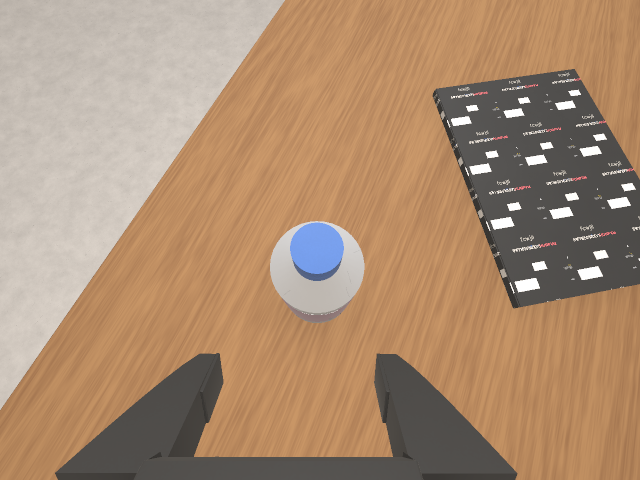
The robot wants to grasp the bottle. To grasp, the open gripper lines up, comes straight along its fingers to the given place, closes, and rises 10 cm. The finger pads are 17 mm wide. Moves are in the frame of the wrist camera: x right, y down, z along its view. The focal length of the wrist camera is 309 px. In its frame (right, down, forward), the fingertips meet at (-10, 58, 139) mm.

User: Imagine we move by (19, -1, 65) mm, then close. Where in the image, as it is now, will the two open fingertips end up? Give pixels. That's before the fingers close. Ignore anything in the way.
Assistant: (282, 325) and (386, 325)

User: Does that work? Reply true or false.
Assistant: false
